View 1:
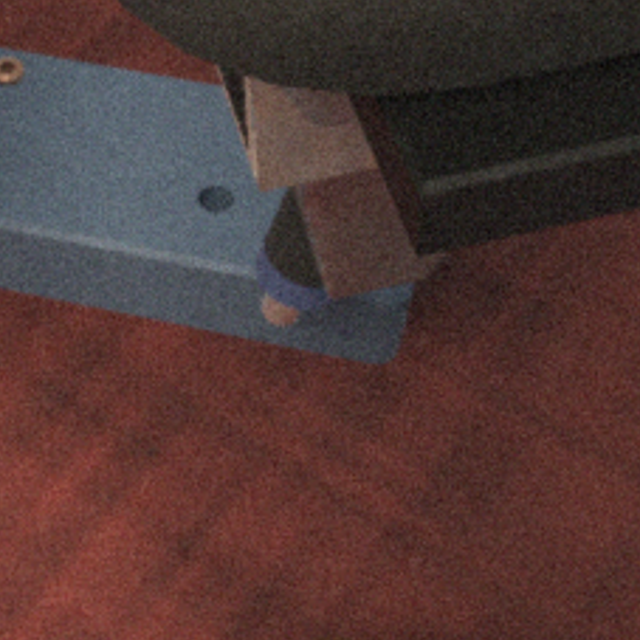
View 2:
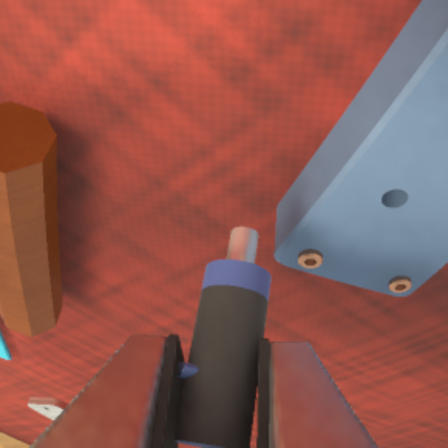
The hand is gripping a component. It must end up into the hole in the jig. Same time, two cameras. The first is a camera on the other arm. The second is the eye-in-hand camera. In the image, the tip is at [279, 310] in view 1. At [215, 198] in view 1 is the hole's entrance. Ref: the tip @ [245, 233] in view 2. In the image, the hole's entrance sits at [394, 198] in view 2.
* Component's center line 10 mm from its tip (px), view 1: [306, 255]
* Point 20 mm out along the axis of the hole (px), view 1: [225, 79]
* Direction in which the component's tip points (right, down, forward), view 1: [-0.18, 0.63, 0.76]
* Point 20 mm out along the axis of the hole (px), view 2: [412, 308]
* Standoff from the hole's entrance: 7 mm
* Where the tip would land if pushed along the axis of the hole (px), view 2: [248, 200]
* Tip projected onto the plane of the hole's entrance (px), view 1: [274, 347]
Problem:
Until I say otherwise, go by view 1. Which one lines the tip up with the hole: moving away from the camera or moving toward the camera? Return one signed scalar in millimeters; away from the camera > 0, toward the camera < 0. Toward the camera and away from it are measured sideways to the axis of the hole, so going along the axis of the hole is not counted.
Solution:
21
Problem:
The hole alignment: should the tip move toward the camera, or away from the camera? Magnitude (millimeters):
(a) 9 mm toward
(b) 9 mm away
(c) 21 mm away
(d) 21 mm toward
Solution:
c
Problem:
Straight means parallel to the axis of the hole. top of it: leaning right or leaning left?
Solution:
right
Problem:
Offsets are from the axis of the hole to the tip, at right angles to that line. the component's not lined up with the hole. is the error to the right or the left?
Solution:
to the right
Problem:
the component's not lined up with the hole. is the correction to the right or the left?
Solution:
to the left
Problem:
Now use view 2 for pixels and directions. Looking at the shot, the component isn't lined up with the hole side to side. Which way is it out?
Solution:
Left
